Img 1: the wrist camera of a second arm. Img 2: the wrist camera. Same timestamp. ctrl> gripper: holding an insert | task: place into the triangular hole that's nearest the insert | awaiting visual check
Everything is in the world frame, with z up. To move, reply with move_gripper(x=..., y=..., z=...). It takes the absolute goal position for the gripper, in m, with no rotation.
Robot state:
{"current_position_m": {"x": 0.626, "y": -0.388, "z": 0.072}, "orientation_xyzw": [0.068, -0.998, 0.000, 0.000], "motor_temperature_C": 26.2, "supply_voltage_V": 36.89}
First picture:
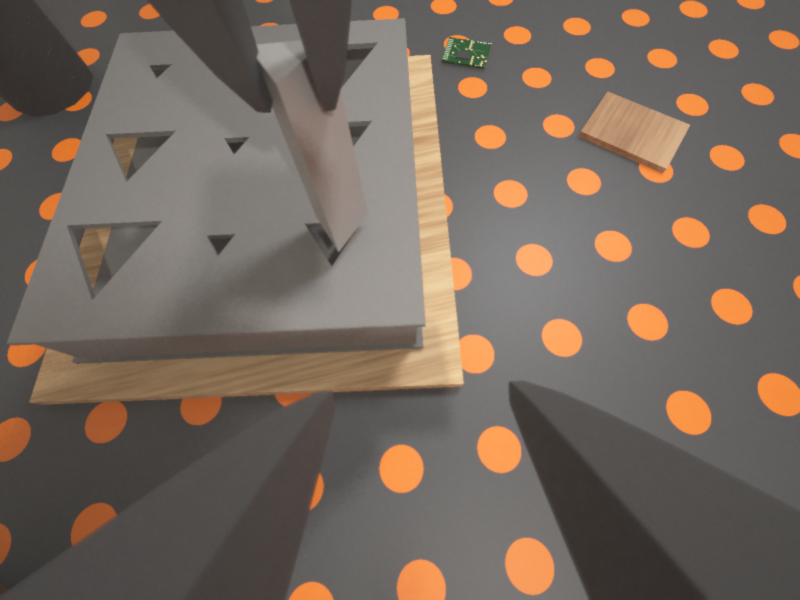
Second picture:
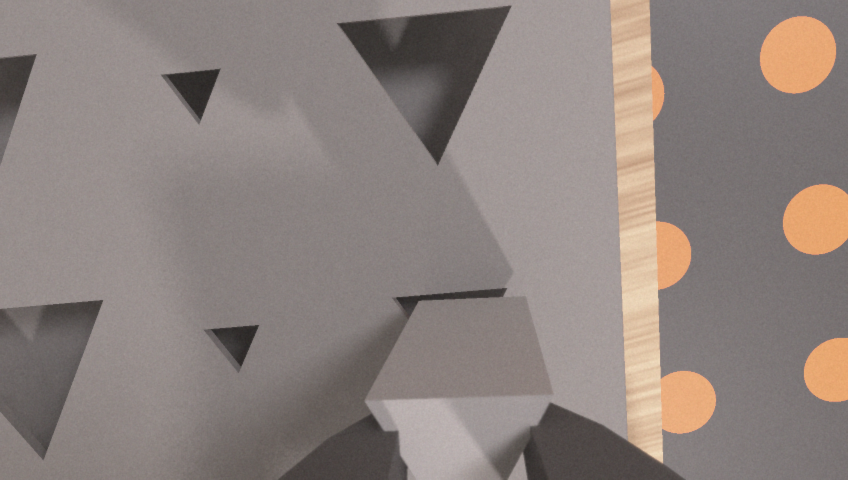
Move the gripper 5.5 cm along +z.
move_gripper(x=0.626, y=-0.388, z=0.127)
